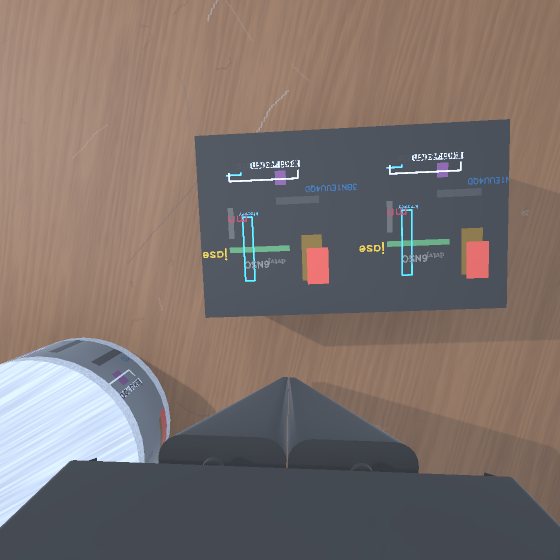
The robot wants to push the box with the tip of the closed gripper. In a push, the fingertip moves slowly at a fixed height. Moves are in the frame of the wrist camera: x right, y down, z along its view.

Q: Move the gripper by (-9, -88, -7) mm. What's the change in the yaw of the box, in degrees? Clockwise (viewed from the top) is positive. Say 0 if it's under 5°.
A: 45

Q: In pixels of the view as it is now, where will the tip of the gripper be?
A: (267, 192)

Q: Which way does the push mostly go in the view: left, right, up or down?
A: up
